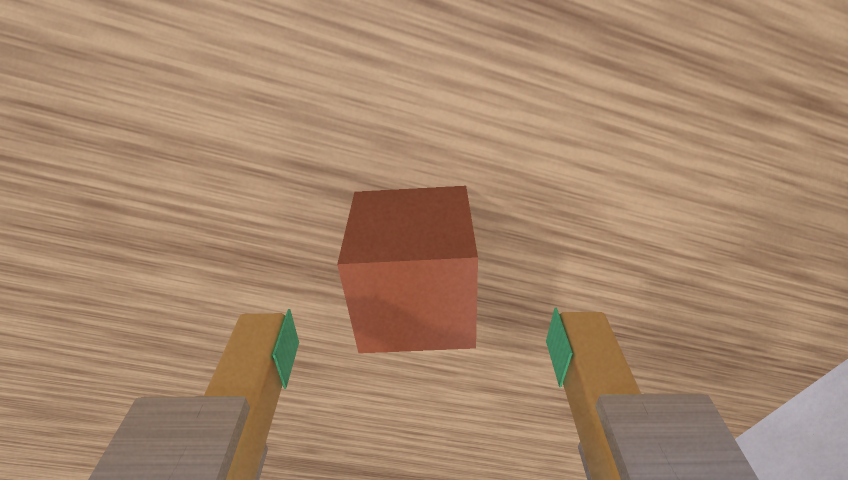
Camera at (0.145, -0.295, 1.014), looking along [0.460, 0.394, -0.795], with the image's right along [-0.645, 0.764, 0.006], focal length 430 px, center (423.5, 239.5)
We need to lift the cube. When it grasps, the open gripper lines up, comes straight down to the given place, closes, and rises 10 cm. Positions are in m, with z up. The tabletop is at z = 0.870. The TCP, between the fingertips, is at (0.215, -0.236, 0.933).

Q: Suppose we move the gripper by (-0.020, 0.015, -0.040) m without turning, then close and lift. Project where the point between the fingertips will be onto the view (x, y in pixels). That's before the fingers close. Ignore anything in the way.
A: (494, 225)

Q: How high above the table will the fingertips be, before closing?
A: 0.023 m

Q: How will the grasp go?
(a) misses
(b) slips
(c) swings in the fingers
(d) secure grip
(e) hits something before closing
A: e

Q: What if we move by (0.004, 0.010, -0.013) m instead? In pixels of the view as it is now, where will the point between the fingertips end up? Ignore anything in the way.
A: (439, 313)

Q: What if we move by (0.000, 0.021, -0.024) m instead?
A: (469, 298)

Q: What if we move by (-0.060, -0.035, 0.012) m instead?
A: (499, 92)

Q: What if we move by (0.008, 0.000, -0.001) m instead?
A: (404, 336)

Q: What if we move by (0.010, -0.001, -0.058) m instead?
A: (404, 225)

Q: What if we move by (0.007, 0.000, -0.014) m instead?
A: (408, 301)

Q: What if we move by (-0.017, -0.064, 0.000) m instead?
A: (233, 142)
